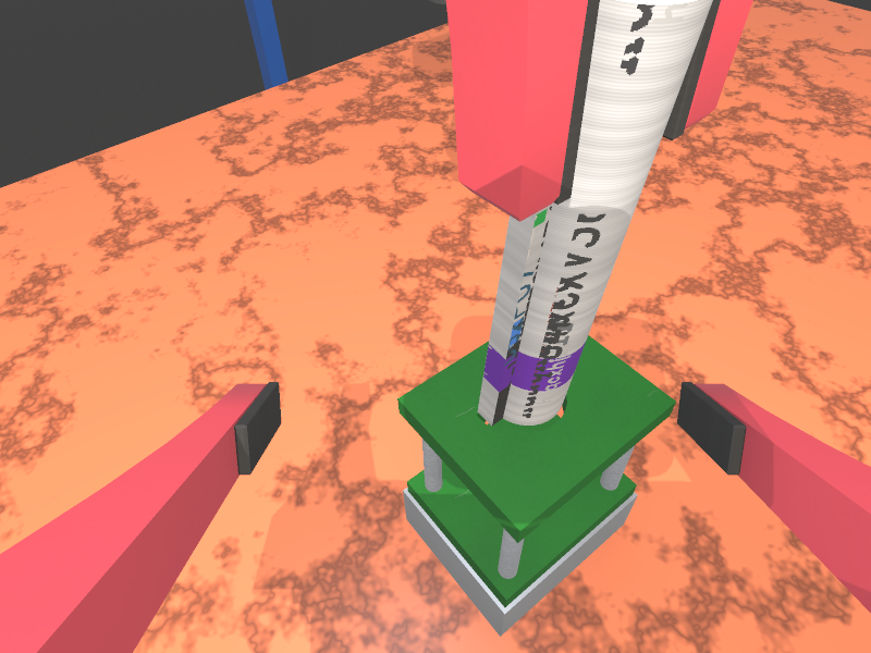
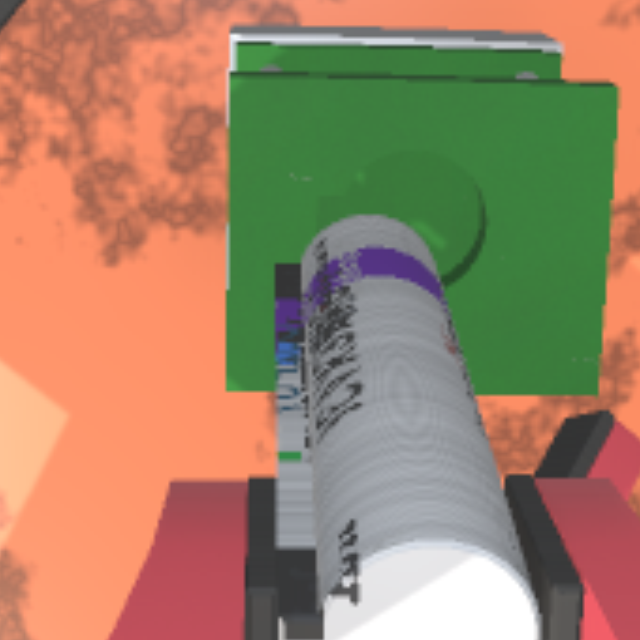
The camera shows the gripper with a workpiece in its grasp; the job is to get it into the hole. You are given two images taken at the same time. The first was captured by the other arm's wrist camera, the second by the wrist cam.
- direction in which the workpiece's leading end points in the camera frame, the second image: [0.00, -0.36, 0.93]
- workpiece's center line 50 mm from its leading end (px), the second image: (397, 455)
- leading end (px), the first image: (523, 391)

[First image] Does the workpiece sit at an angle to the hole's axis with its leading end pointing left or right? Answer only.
left
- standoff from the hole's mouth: 12 mm

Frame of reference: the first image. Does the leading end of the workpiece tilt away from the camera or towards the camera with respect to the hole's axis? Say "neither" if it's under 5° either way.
neither
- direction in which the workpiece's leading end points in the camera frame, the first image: [-0.02, 0.62, 0.78]
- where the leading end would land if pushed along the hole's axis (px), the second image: (361, 256)
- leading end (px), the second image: (367, 280)
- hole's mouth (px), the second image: (412, 223)
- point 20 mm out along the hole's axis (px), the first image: (534, 340)
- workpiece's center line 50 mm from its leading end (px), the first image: (572, 207)
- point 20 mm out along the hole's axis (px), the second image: (428, 259)
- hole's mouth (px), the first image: (525, 396)

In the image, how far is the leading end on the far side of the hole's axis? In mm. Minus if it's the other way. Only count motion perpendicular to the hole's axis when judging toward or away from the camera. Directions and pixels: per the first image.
-8

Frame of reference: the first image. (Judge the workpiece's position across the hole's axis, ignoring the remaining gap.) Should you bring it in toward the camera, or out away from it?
Out away from it
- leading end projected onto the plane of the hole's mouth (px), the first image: (518, 423)
